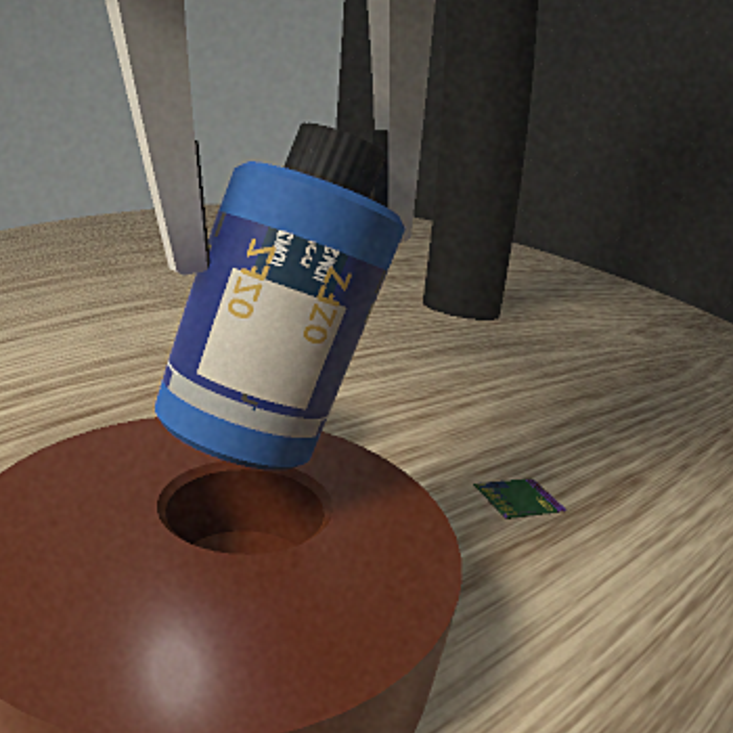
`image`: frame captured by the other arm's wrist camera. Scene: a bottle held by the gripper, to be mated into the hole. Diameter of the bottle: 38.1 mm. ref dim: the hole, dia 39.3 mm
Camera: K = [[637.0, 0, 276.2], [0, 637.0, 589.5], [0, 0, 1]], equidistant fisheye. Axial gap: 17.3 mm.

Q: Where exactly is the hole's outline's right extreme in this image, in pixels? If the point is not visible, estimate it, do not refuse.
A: [324, 502]

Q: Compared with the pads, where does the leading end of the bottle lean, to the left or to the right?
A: Left

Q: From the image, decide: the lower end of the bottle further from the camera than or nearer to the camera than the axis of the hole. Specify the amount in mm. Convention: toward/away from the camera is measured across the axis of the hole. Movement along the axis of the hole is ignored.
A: 1 mm further

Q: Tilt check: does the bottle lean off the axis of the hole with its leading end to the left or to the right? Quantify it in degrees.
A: 17.7° left

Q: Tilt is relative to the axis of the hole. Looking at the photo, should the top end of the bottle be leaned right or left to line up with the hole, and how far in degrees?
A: Left, 17.7°

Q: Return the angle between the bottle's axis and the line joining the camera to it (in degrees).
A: 71.8

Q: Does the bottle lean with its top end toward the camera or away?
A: away

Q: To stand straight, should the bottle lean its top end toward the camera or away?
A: toward

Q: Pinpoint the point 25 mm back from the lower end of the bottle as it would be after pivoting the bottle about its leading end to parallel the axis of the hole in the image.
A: [232, 333]

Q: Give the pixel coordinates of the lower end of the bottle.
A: [231, 436]

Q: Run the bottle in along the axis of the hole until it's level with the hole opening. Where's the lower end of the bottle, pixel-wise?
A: [231, 498]

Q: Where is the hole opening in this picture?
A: [245, 501]

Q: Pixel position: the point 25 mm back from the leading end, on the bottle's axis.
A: [267, 335]
